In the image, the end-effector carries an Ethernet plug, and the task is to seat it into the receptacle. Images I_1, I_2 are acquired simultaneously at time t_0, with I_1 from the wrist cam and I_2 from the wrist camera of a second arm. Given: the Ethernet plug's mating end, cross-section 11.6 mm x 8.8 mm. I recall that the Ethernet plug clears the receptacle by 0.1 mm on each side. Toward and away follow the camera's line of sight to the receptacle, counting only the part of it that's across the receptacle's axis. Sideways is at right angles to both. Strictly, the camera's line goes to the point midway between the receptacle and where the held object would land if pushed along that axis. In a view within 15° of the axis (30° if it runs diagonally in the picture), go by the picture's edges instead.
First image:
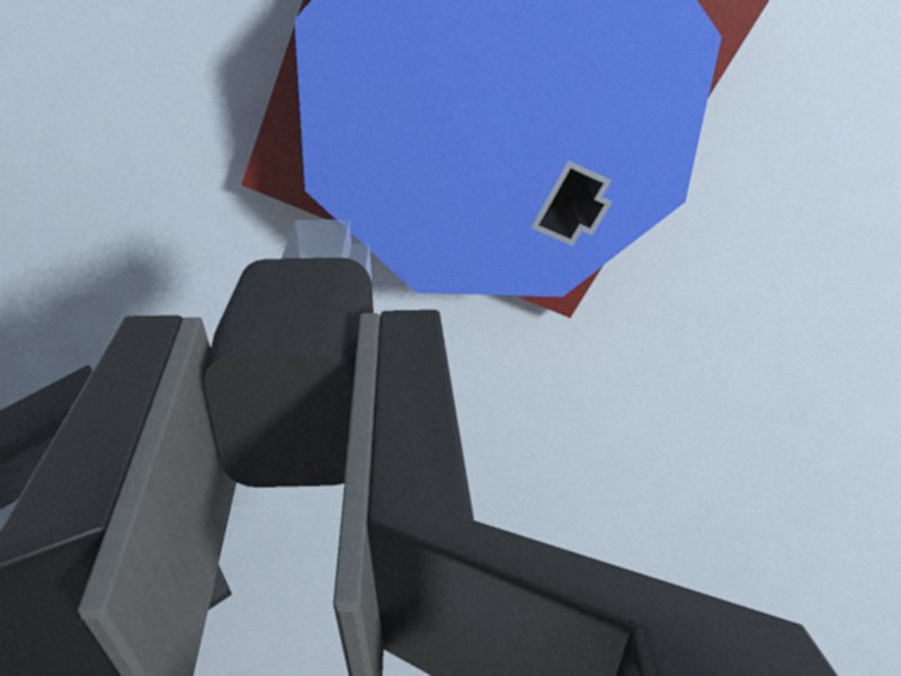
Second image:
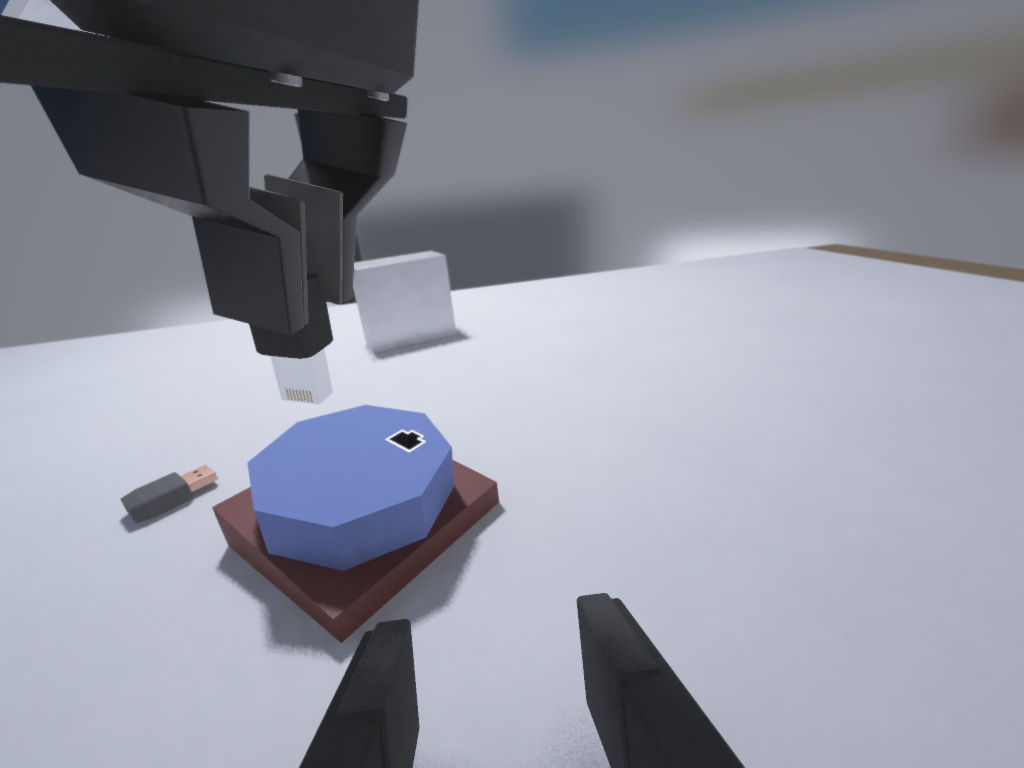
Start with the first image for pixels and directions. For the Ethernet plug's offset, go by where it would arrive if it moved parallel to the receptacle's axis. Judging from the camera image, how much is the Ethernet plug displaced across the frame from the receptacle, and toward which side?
36.7 mm toward the left
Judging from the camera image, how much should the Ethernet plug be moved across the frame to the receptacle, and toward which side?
36.7 mm toward the right
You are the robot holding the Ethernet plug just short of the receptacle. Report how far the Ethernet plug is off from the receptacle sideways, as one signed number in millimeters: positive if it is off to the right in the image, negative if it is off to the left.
-36.7 mm
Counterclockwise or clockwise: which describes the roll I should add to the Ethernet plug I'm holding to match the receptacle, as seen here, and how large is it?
Clockwise, 25°.
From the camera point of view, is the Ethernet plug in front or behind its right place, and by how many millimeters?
In front, 12.9 mm
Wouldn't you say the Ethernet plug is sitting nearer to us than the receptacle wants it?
Yes
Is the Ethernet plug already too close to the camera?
Yes
